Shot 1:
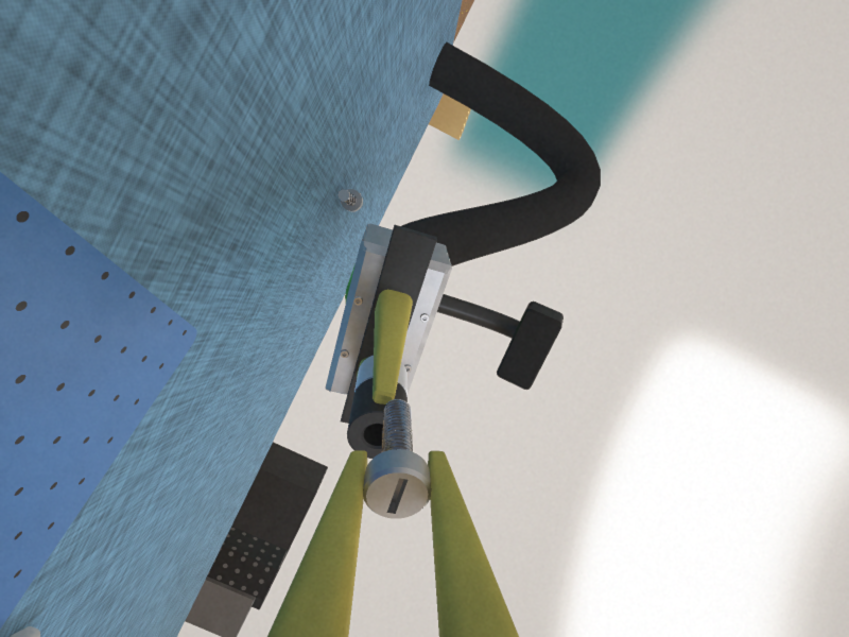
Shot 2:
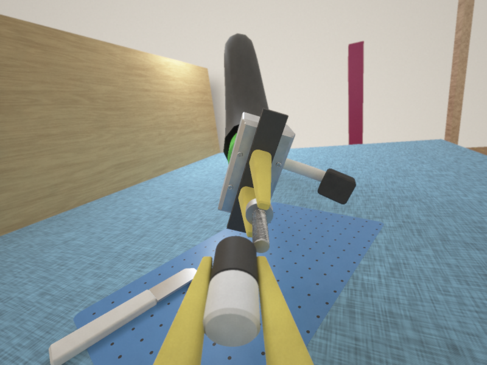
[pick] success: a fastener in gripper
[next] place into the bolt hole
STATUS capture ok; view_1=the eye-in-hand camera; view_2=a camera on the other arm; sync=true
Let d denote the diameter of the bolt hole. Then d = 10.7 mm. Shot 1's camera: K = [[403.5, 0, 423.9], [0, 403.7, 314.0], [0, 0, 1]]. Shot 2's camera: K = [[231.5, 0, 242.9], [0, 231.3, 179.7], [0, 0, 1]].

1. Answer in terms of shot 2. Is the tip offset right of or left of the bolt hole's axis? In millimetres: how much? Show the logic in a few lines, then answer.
Tip at (261, 246), bolt hole at (236, 251)
Gap along the axis ≈ 0.2 mm
Pushed straight in, it lands at (261, 247)
Its miss has a component of 25.1 px right
Scale that way ≈ 1.78 px/mm
Offset = 25.1 / 1.78 = 14.1 mm
Answer: 14.1 mm right

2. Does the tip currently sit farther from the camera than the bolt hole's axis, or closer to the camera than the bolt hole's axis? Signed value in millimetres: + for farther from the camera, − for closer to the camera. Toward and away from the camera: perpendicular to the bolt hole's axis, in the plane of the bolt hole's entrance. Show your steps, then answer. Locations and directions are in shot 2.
Shot 2: tip at (261, 246), bolt hole at (236, 251)
Shot 1: tip at (397, 409), bolt hole at (377, 436)
Let g be the gap along the axis, d the offset away from shot 2's camera, and s the offset to the right in shot 2
s ≈ 14.1 mm
In shot 2 it looks 3.5 mm out along the axis: 0.67 g - 0.74 d + 0.06 s = 3.5
In shot 1 it looks 6.4 mm across the axis (right is positive): -0.98 d + 0.22 s = 6.4
Solving: g = 0.2 mm, d = -3.4 mm
Answer: -3.4

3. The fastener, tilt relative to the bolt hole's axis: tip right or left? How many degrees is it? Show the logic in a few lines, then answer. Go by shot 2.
Tip at (261, 246)
30 mm back along its center line: (259, 216)
If it were straight, that would be at (258, 216)
The difference has a component of 0.8 px right
At about 1.48 px/mm, that's 0.8 / 1.48 = 0.5 mm
Its tail end leans asin(0.5 / 30) = 1° that way, so its tip points left
Answer: 1° left

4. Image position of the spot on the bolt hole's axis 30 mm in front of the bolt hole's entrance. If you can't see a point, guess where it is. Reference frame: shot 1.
(372, 502)

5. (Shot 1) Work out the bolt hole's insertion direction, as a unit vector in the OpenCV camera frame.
[-0.05, -0.40, 0.91]

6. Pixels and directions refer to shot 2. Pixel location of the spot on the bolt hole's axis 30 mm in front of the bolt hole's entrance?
(237, 221)

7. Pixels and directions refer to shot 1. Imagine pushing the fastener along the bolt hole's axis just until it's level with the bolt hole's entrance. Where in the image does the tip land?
(397, 409)

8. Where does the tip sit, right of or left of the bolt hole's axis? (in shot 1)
right

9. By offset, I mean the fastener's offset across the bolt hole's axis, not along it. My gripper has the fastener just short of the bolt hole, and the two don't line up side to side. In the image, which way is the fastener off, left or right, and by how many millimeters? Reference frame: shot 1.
Right, 6.9 mm
